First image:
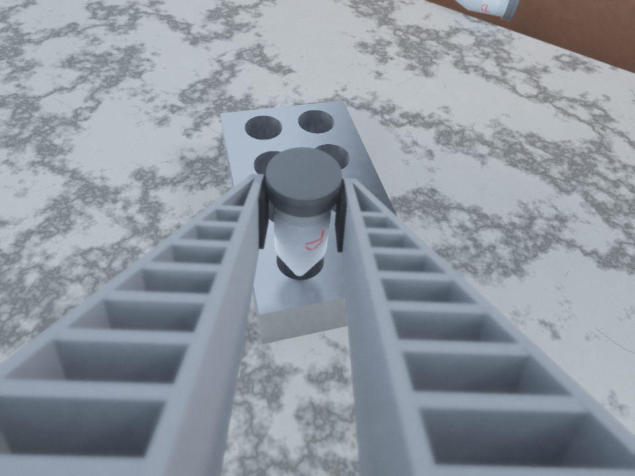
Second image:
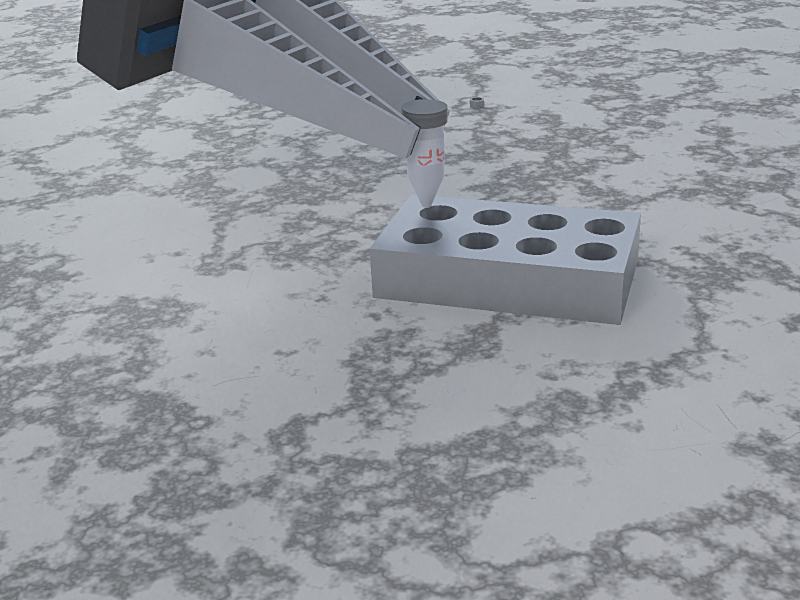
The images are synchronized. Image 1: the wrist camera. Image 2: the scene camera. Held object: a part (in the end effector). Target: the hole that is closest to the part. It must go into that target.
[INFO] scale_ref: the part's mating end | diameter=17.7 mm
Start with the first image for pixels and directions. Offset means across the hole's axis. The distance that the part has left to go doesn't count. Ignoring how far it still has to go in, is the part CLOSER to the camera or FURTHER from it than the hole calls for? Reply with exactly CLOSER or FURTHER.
CLOSER
